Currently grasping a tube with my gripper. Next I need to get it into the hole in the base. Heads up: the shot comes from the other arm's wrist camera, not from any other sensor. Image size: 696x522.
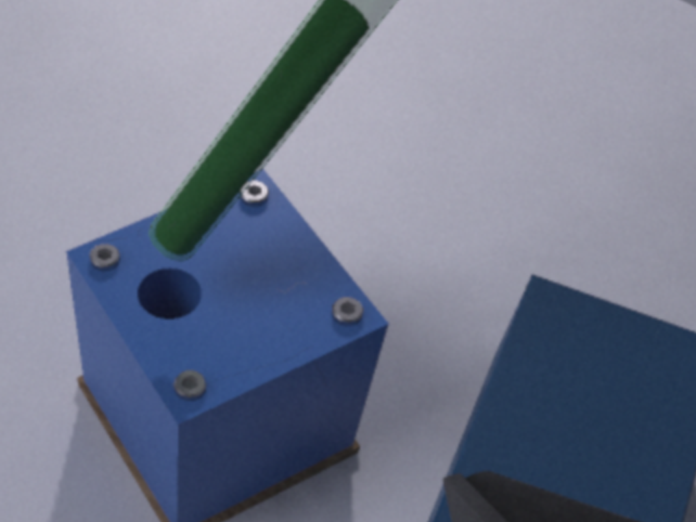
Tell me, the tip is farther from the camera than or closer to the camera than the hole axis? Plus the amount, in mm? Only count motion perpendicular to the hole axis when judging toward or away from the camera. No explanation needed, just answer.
0.2 mm closer
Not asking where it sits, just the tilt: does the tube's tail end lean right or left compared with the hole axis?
Right
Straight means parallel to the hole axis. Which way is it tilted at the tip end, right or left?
left
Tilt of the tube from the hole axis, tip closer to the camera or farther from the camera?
Closer
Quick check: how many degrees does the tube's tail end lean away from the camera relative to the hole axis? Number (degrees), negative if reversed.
+10
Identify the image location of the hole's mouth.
(169, 293)
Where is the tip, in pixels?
(169, 243)
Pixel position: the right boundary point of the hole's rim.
(201, 293)
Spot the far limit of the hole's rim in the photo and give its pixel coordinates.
(169, 268)
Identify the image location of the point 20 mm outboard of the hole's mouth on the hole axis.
(168, 220)
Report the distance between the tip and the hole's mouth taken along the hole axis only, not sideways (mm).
14.3
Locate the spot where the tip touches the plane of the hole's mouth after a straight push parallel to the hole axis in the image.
(169, 294)
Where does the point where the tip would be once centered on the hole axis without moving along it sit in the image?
(169, 242)
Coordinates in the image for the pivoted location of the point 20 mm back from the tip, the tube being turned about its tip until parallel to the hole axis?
(168, 160)
